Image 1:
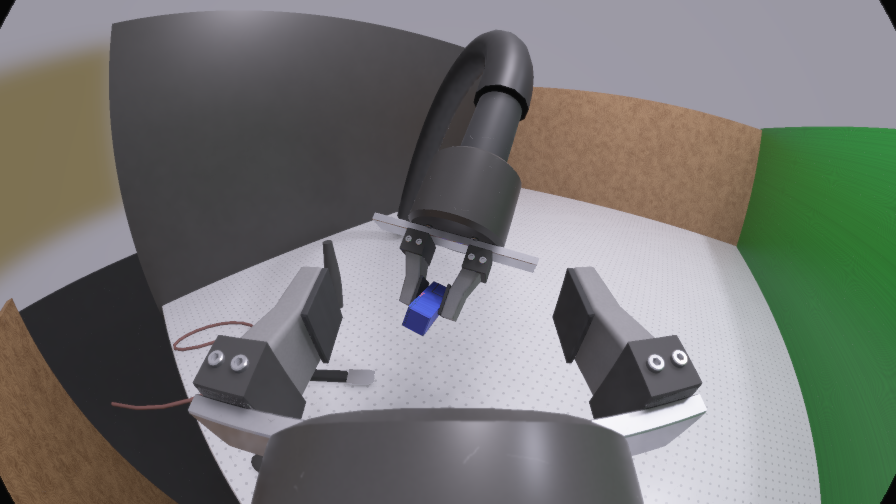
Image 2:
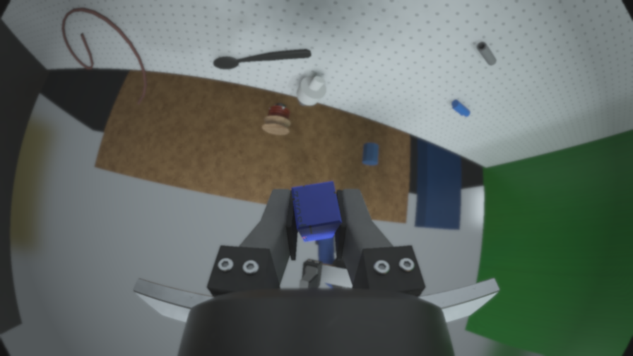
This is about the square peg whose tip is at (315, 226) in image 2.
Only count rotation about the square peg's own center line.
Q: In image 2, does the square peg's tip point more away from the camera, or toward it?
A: Away
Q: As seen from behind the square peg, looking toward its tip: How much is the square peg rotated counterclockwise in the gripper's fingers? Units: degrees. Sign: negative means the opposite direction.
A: +9
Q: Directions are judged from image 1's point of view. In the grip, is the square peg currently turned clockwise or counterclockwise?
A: Clockwise
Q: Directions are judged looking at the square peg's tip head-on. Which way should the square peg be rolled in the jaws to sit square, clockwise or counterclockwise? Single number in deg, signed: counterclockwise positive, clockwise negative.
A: +9
